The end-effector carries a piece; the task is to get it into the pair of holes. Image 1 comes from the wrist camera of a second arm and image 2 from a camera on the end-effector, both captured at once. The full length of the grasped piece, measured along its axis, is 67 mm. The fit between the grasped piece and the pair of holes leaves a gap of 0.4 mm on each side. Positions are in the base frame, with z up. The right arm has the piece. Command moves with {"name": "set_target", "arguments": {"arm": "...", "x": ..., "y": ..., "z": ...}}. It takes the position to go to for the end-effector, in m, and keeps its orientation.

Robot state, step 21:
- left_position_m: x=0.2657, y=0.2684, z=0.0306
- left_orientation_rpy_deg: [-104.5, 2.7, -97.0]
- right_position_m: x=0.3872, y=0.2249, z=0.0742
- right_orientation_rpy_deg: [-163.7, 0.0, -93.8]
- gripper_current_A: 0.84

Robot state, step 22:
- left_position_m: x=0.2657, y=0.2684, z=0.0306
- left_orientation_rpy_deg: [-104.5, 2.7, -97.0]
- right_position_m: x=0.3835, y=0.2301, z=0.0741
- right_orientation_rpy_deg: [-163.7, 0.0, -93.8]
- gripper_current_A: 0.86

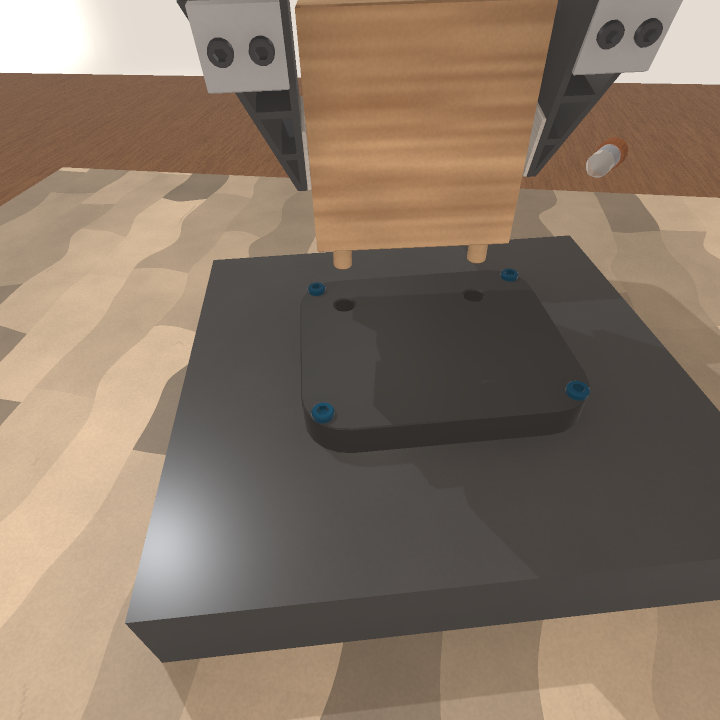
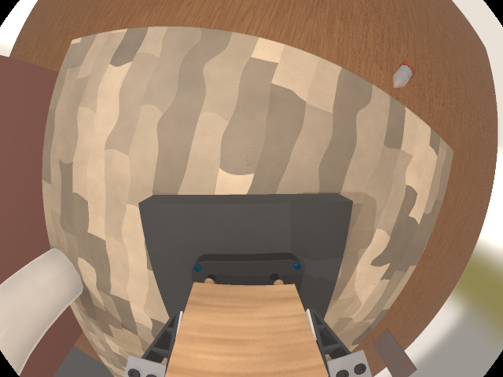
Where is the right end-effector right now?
x=0.3835, y=0.2301, z=0.0741

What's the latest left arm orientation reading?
[-104.5, 2.7, -97.0]

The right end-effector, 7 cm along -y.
{"name": "set_target", "arguments": {"arm": "right", "x": 0.3835, "y": 0.1601, "z": 0.0741}}

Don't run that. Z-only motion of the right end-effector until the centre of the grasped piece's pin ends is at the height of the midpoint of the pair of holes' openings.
{"name": "set_target", "arguments": {"arm": "right", "x": 0.3835, "y": 0.2301, "z": 0.0637}}
